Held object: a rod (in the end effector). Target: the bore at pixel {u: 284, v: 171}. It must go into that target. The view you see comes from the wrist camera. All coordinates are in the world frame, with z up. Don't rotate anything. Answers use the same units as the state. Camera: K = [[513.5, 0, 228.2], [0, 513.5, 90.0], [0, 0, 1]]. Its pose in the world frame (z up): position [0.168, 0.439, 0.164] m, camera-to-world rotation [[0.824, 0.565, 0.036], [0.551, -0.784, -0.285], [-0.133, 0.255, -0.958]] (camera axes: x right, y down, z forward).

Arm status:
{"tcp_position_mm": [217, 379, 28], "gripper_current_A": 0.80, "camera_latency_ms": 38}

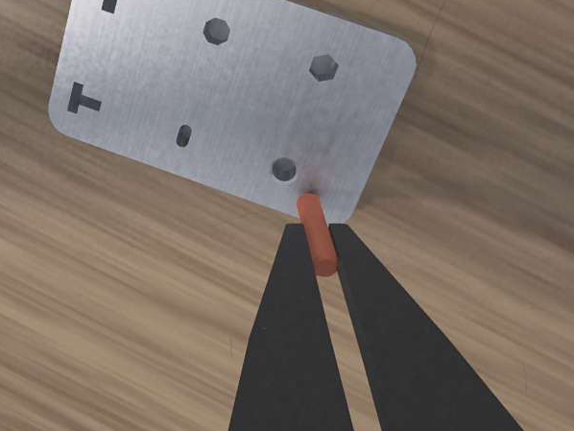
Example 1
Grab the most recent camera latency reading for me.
38 ms
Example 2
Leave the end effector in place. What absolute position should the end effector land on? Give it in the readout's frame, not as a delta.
[217, 379, 28]
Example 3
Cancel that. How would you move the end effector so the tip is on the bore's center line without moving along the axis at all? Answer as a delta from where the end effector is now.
[-12, 3, 0]
